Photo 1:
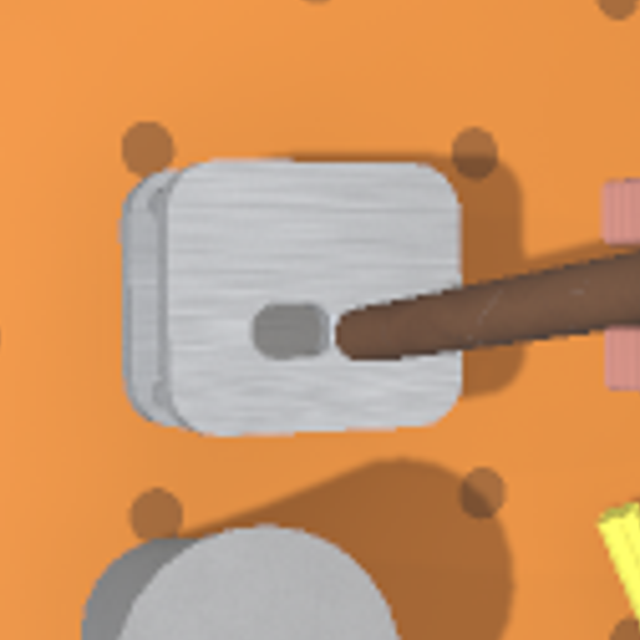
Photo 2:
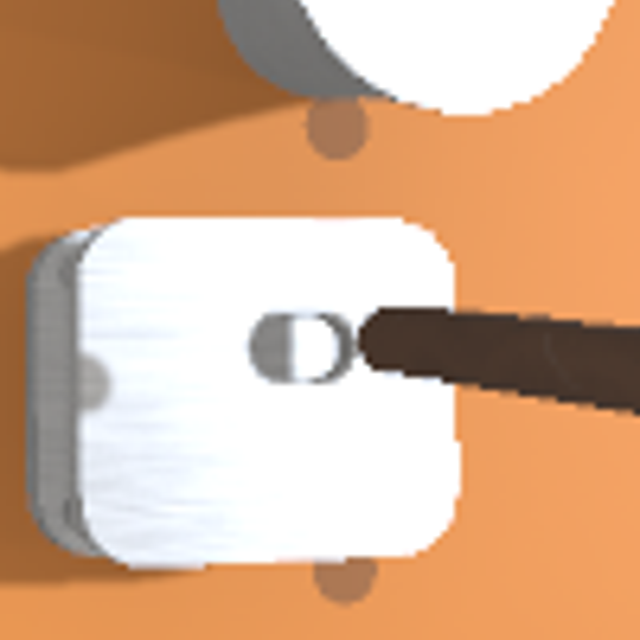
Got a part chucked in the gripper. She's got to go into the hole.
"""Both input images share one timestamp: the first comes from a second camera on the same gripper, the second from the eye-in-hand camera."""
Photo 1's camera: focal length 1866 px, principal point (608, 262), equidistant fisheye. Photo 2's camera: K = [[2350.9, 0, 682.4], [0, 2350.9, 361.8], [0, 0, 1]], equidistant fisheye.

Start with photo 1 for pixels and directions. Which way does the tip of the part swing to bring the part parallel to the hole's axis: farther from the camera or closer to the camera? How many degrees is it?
0.6 degrees closer
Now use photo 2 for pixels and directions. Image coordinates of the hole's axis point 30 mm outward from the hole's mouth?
(403, 340)
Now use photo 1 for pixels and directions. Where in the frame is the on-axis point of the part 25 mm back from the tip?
(456, 320)
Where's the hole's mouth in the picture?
(295, 331)
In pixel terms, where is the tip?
(377, 334)
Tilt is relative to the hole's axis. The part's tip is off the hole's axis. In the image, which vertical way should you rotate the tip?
Up
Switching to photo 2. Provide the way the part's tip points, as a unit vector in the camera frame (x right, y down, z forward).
[-0.51, -0.06, 0.86]
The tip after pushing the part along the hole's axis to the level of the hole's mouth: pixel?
(304, 346)
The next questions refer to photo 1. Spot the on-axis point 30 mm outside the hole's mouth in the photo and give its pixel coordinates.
(374, 333)
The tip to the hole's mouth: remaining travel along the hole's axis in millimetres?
31.3 mm
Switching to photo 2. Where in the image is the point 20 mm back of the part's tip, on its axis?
(491, 350)
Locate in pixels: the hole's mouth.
(303, 346)
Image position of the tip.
(410, 340)
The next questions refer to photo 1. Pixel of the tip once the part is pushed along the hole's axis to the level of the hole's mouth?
(294, 331)
